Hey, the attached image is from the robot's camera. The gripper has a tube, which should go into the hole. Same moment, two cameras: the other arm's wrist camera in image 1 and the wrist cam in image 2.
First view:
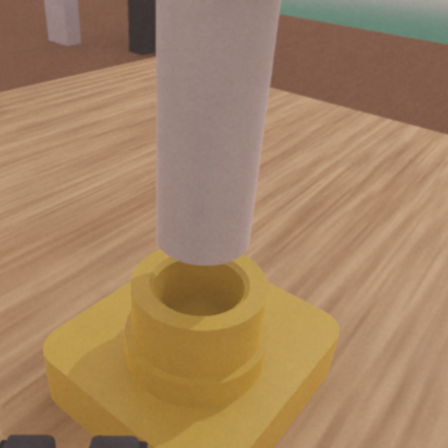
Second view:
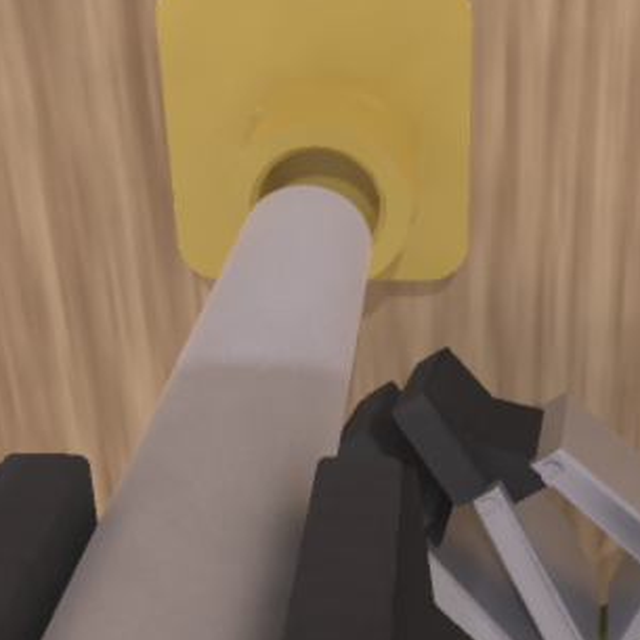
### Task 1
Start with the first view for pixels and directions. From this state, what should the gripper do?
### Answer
It's lined up and straight, so push it straight in.
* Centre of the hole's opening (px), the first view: (200, 281)
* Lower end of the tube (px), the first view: (202, 237)
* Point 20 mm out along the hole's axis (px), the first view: (204, 213)
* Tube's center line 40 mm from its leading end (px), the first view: (214, 64)
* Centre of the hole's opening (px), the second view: (318, 209)
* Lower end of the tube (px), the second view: (307, 244)
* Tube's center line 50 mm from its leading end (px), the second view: (240, 450)
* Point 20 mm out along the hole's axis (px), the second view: (300, 263)
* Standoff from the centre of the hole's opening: 13 mm
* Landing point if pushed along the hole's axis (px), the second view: (318, 209)
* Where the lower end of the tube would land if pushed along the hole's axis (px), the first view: (200, 281)
